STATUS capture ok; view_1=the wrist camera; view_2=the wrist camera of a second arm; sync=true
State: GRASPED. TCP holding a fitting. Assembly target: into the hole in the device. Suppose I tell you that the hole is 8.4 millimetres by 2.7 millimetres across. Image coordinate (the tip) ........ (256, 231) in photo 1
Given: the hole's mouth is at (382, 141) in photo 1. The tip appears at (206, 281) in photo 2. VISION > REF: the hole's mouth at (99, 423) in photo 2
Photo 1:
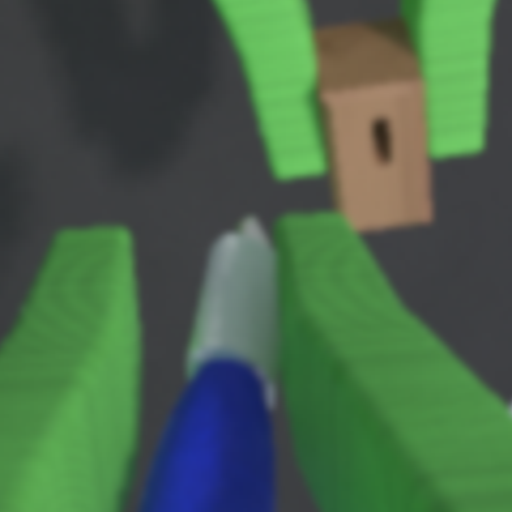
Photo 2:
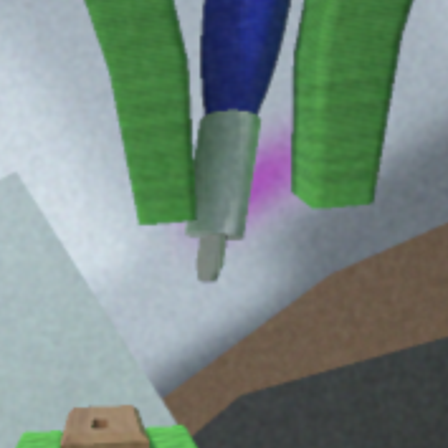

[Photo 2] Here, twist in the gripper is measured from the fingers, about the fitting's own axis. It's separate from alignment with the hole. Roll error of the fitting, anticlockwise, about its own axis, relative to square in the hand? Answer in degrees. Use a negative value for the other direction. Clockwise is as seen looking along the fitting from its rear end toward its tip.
24
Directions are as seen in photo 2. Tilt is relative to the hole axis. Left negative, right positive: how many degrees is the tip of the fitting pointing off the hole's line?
-9°
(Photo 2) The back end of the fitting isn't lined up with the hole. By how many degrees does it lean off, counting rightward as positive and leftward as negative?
+9°
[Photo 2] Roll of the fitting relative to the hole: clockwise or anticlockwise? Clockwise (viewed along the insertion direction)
anticlockwise
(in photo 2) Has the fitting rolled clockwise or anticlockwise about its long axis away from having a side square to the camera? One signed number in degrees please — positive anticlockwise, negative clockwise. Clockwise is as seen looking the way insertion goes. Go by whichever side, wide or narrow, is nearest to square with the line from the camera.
26
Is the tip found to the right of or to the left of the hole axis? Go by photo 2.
right
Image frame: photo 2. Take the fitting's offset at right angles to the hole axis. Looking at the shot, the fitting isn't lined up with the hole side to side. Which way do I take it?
Left
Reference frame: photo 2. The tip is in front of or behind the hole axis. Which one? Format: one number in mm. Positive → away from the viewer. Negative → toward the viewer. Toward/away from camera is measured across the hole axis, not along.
-5.4
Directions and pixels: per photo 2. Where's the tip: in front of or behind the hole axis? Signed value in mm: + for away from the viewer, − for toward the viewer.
-5.4
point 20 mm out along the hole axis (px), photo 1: (402, 237)
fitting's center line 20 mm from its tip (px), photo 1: (234, 361)
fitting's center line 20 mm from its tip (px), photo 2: (226, 143)
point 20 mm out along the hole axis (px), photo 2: (94, 304)
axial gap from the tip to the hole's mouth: 23.0 mm
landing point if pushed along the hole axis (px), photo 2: (207, 428)
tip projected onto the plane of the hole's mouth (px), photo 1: (251, 119)
